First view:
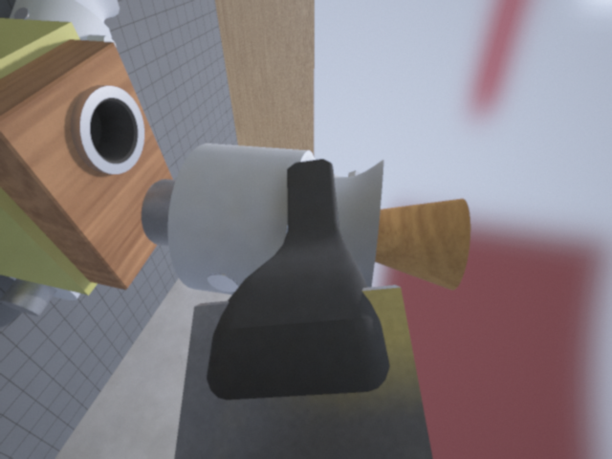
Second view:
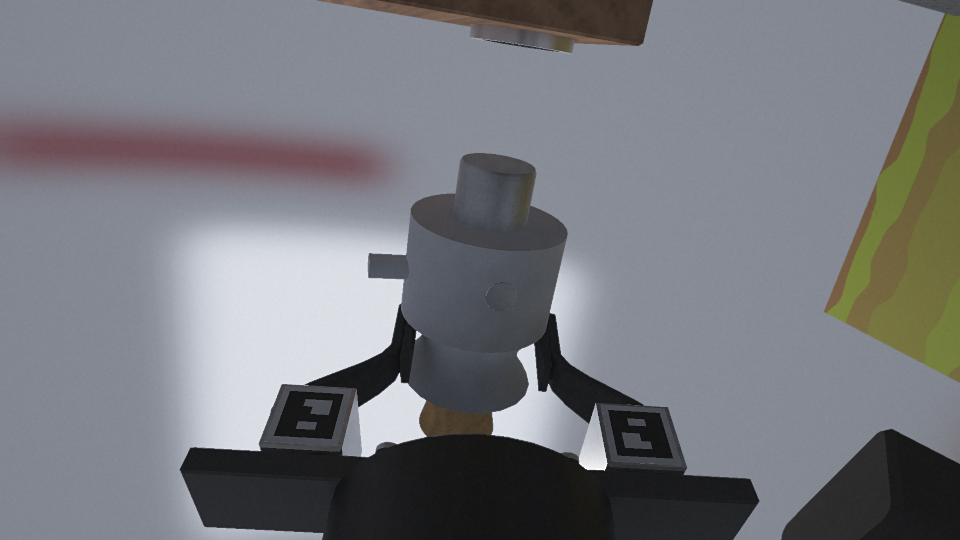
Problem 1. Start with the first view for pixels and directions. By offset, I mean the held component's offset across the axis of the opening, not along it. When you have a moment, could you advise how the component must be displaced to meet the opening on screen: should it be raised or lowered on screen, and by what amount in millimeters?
Raised, 23.5 mm
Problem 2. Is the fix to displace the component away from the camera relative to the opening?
Yes
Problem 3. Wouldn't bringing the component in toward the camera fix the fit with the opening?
No
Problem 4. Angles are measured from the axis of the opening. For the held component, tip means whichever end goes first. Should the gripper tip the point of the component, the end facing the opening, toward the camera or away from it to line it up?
Away from it
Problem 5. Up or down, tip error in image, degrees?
Down 3°
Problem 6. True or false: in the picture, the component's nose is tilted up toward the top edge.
False
